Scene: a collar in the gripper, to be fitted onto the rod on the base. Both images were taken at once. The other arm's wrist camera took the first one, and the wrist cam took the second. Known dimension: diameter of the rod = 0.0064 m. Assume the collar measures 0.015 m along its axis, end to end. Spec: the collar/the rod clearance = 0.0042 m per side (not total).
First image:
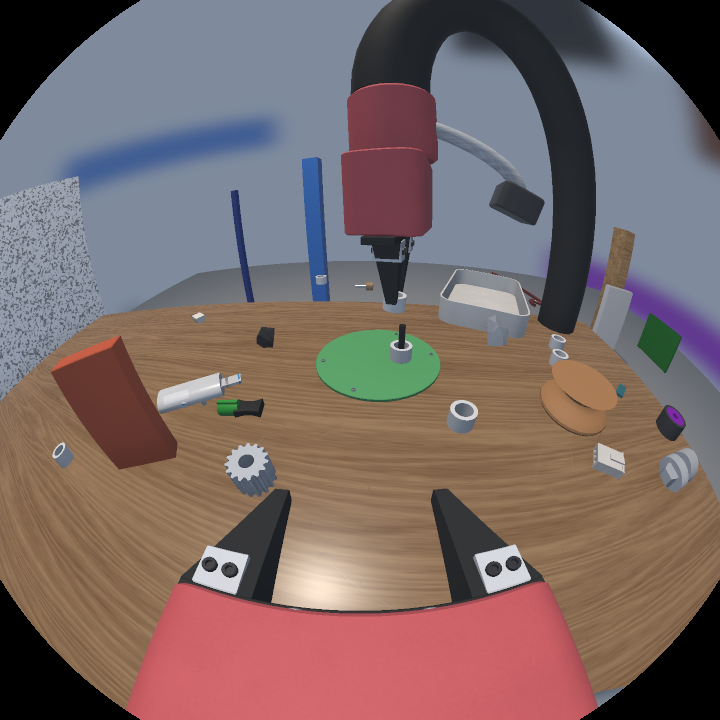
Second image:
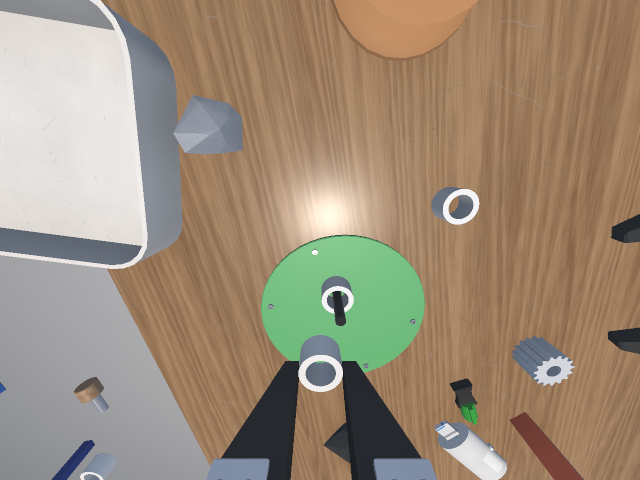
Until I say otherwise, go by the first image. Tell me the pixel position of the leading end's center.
(393,308)
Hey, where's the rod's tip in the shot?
(402,325)
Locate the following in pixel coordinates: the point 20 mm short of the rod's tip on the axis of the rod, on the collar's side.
(403,305)
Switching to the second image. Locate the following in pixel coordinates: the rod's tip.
(340,321)
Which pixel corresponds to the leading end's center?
(320,351)
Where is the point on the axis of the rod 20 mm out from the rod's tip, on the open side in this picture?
(344,348)
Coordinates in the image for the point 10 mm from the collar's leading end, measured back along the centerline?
(320,366)
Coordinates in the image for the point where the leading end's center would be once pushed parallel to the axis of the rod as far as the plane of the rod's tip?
(320,337)
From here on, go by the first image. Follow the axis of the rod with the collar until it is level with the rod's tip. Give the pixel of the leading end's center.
(393,318)
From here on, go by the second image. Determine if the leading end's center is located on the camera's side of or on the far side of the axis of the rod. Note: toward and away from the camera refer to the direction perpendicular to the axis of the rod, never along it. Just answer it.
far side
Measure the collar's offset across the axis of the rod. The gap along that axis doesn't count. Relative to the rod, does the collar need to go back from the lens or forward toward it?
Forward toward the lens, 10 mm.
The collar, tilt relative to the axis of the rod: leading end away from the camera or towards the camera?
away
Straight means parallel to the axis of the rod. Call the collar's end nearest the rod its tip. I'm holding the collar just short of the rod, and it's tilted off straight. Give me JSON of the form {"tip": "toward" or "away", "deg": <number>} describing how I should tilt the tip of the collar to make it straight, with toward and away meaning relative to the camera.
{"tip": "toward", "deg": 5}
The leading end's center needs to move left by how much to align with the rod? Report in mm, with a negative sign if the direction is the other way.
-13
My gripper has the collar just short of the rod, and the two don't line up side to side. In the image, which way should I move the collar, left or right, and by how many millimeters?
Right, 13 mm
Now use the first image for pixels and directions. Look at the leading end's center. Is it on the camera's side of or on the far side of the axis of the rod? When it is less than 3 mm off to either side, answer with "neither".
far side
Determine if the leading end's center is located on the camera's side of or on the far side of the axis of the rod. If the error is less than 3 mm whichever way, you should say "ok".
far side
